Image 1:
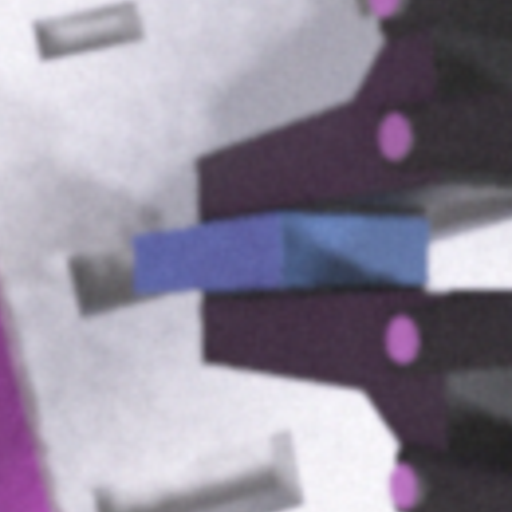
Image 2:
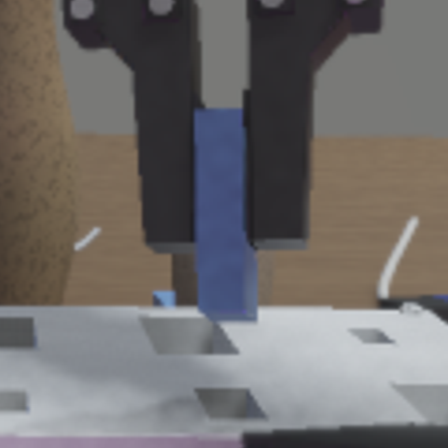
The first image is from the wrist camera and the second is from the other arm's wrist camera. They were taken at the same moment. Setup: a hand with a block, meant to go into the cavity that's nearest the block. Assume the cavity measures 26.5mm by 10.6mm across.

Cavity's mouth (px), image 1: x=148, y=268
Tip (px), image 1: x=202, y=264
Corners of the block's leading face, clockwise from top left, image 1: x=131, y=235, x=266, y=237, x=267, y=291, x=133, y=293
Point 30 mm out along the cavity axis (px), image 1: x=201, y=274
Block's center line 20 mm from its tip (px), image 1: x=278, y=257
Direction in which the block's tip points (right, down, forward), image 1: [-0.39, 0.04, 0.92]
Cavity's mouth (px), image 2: x=229, y=402
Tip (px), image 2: x=228, y=317
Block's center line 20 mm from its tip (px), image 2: x=226, y=212
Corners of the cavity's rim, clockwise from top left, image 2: x=192, y=387, x=247, y=387, x=269, y=419, x=210, y=419
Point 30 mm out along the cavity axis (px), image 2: x=233, y=243
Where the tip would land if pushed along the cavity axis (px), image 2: x=226, y=397
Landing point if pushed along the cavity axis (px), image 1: x=175, y=262
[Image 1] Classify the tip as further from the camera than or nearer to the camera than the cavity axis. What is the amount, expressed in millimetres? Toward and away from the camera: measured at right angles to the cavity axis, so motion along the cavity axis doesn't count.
4.6 mm further
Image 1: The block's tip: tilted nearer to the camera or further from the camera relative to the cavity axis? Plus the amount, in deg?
14° nearer
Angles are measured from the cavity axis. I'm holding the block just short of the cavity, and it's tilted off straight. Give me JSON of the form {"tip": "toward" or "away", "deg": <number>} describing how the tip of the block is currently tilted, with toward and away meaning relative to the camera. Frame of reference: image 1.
{"tip": "toward", "deg": 14}
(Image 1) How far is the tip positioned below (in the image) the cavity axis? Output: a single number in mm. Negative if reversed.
-1.6
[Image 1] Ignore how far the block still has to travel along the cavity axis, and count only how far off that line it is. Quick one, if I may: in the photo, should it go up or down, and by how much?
Down, 1.6 mm
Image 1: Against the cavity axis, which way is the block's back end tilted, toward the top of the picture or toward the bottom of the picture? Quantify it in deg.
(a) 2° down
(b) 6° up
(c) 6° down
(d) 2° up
b
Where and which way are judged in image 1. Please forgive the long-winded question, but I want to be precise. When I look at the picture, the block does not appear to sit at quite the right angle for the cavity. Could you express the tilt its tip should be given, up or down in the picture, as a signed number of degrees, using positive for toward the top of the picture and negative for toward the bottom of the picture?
+6°
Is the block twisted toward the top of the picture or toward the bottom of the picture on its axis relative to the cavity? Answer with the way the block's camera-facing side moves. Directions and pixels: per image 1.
Up
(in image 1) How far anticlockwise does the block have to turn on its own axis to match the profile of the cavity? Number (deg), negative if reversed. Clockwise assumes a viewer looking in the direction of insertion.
14
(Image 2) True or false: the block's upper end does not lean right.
true
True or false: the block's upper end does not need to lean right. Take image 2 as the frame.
false
